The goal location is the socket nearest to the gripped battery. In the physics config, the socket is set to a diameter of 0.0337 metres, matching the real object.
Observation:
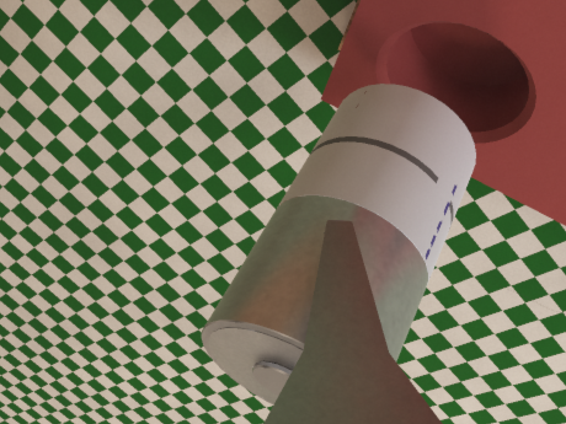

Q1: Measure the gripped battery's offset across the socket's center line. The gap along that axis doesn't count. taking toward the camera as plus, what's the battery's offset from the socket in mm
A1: -3.6 mm
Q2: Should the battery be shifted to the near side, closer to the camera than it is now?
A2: Yes
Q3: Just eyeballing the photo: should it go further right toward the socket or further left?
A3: It should go further right.
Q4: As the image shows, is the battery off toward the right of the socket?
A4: No
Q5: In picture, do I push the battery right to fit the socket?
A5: Yes
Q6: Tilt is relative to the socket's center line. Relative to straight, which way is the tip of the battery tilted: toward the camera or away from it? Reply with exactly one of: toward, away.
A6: away
